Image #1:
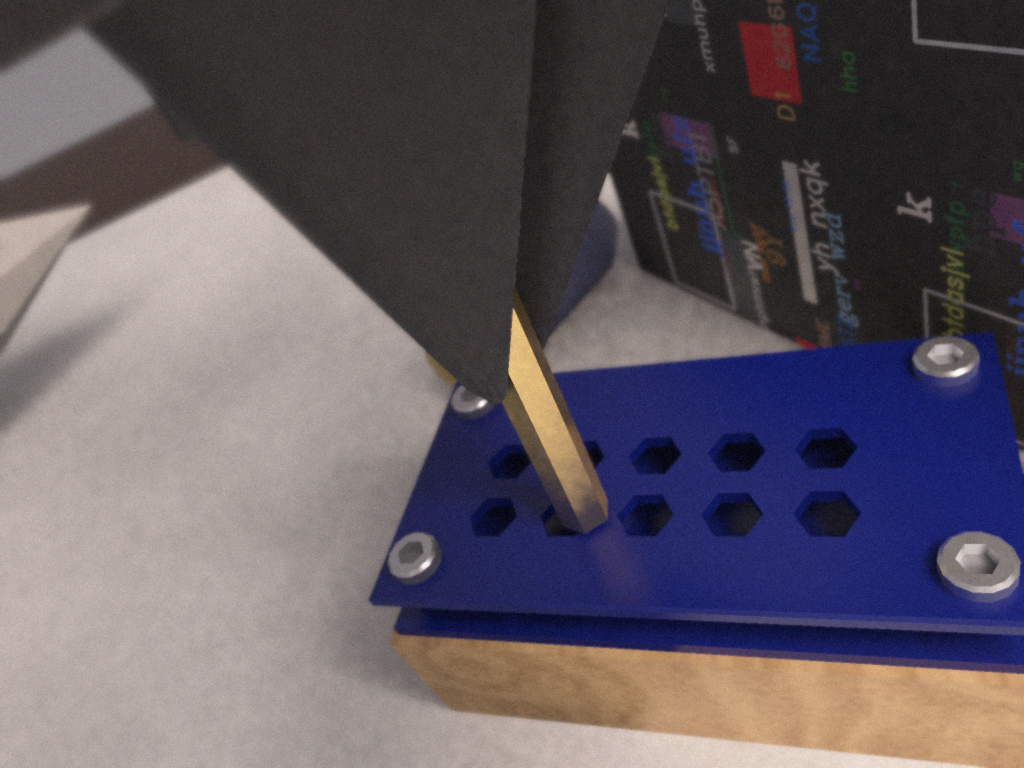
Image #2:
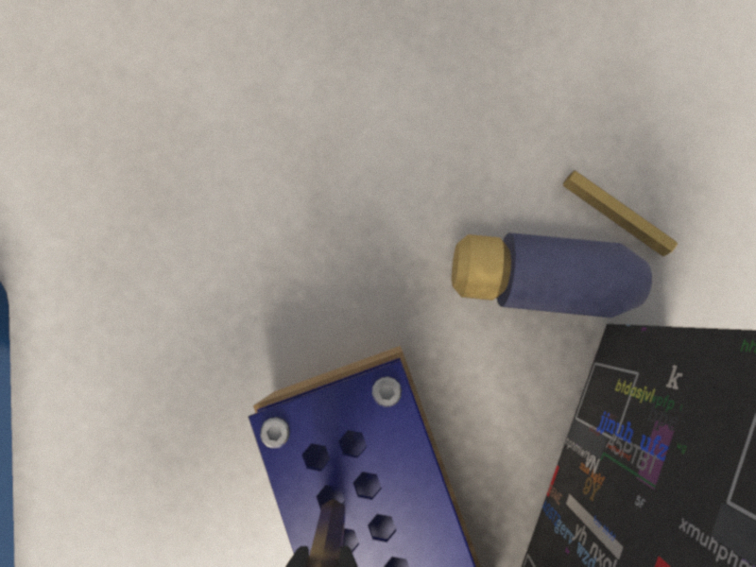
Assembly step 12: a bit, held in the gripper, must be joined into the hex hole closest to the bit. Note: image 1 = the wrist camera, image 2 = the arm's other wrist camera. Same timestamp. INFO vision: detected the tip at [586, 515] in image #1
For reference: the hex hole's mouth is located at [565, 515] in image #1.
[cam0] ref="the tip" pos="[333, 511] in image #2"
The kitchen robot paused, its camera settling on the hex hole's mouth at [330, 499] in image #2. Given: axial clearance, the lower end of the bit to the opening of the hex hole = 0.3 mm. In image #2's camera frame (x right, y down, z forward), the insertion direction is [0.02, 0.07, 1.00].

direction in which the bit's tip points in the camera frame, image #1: [0.35, 0.73, 0.59]
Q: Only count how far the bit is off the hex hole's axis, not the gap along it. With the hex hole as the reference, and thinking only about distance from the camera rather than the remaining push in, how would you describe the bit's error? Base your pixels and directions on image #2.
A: Further from the camera than the target
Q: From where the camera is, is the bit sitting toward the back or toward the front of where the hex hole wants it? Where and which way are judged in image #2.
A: back
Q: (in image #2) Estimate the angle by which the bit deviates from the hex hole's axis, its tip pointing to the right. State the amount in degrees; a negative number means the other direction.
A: -2
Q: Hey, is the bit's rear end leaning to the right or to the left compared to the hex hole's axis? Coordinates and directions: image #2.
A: right
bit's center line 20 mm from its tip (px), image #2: [325, 556]
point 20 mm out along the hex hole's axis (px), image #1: [508, 406]
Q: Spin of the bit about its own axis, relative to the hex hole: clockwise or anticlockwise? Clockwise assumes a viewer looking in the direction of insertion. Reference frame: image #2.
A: clockwise
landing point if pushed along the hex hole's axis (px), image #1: [587, 516]
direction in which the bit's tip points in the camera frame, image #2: [-0.02, 0.10, 0.99]
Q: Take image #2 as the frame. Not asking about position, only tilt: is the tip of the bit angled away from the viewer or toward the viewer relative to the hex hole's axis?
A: away
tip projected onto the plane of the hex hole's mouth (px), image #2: [333, 511]
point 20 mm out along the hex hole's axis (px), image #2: [316, 543]
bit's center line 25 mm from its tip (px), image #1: [515, 361]
